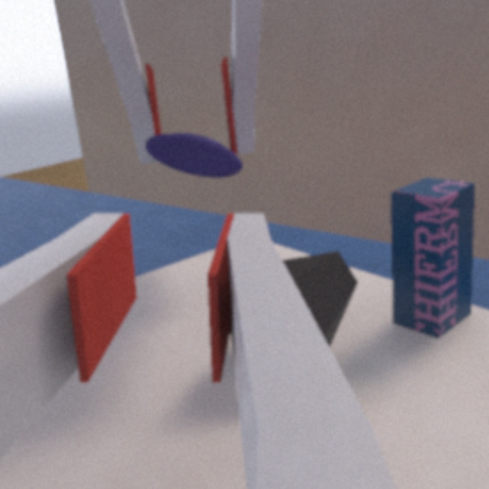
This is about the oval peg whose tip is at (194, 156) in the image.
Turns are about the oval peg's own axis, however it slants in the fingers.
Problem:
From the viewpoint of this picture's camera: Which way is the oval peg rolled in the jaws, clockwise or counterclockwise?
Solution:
clockwise
